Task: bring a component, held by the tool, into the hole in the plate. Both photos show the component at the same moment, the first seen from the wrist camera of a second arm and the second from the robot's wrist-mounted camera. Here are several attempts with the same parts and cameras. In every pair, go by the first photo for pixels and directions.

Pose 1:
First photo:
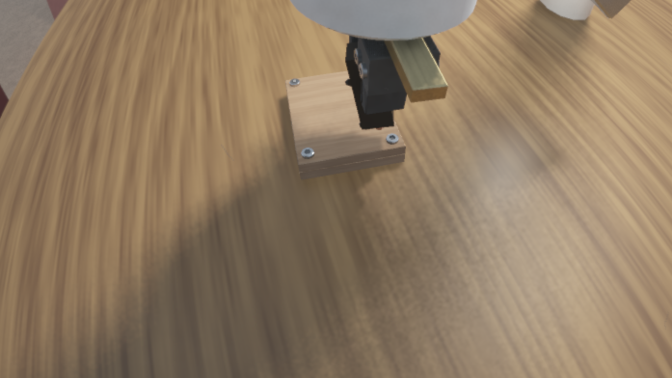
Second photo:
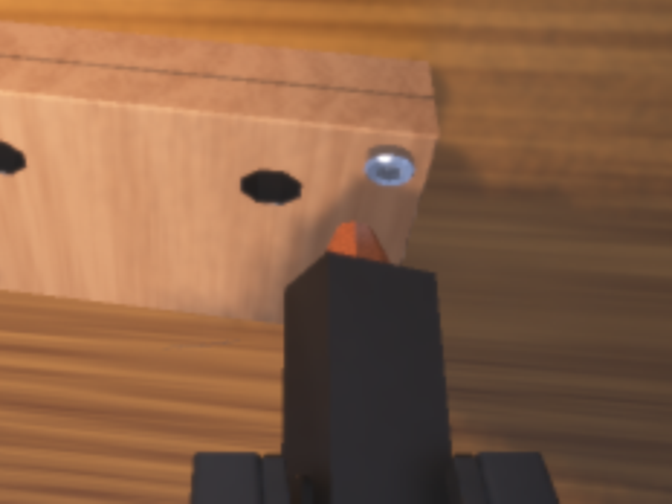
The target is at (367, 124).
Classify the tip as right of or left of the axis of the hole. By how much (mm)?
6 mm right
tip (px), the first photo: (379, 127)

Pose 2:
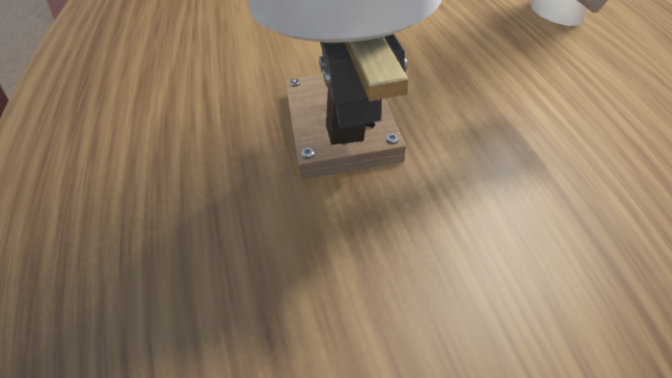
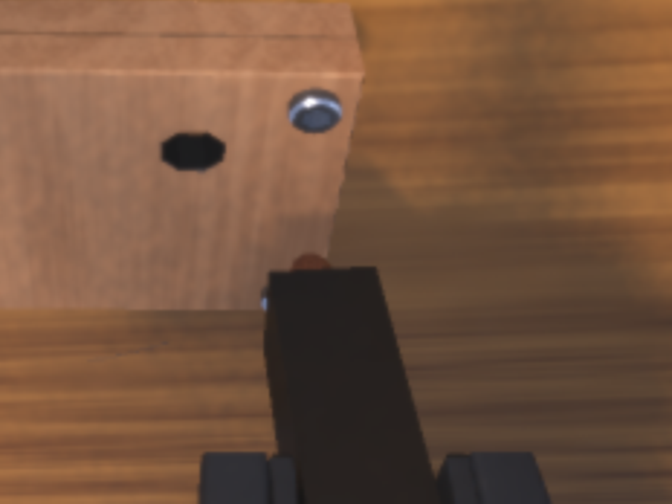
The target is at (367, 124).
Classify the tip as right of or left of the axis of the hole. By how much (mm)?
12 mm left
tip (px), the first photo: (343, 142)

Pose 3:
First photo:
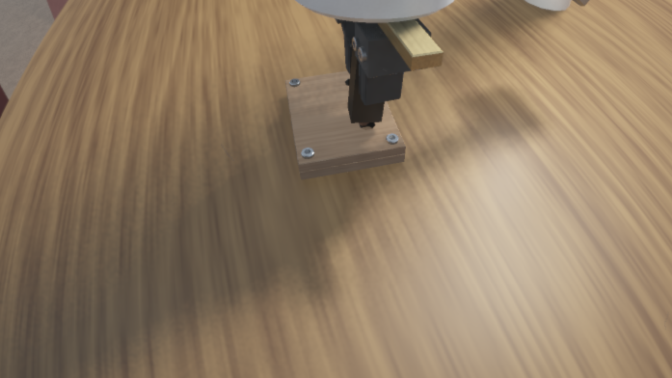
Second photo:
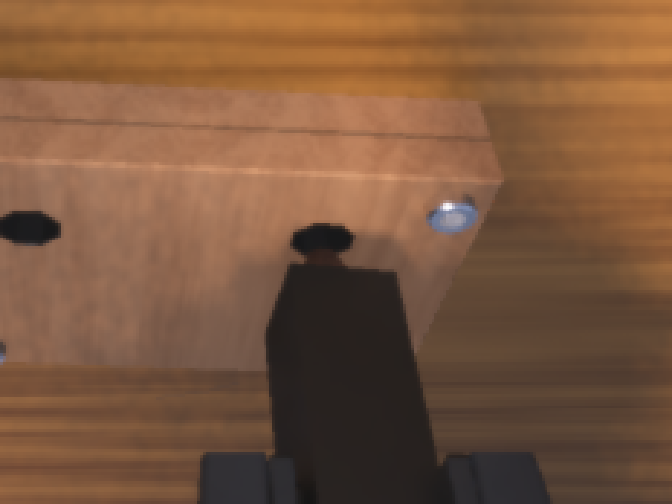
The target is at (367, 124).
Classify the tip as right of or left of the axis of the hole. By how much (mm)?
2 mm left
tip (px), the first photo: (363, 123)

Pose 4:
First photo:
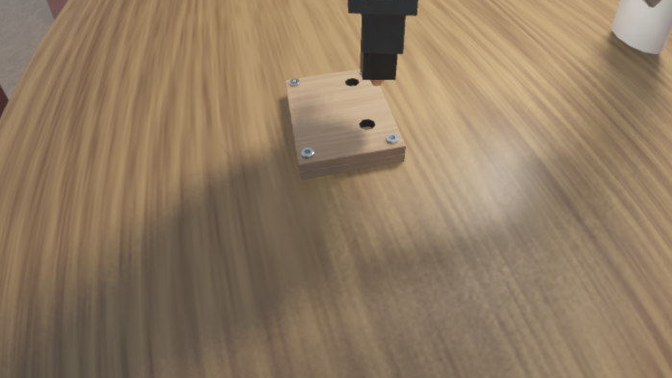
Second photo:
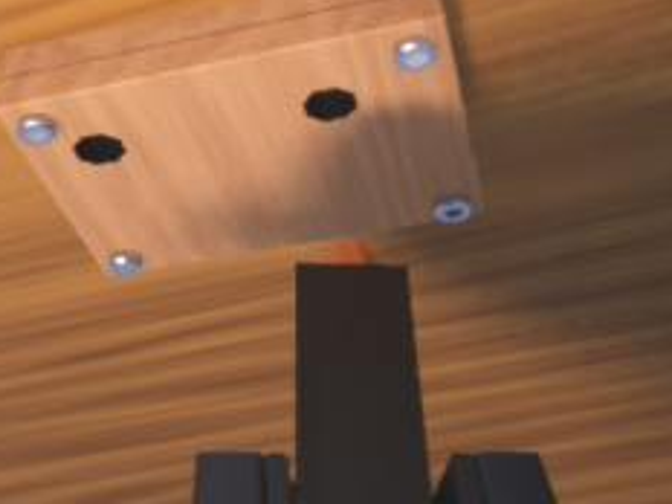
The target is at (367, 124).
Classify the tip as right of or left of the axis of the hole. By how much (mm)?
4 mm right
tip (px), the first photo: (376, 84)

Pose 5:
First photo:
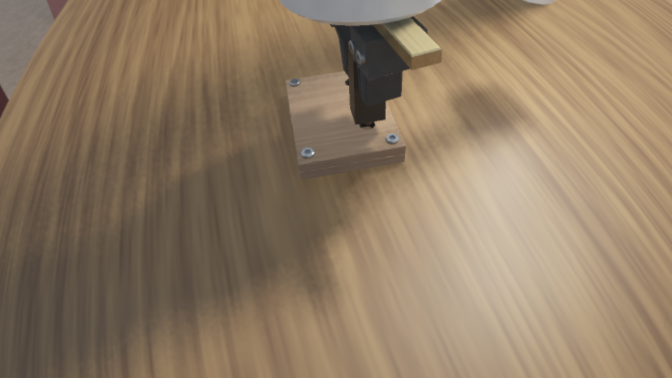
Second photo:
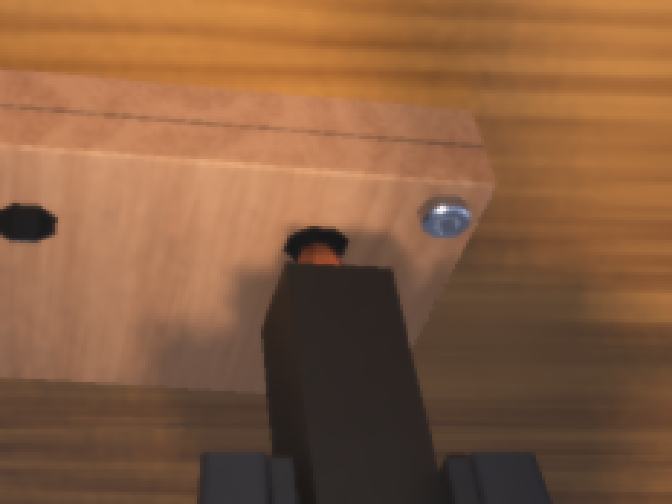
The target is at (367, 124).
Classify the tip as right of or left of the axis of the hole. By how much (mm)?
0 mm
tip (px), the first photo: (367, 122)
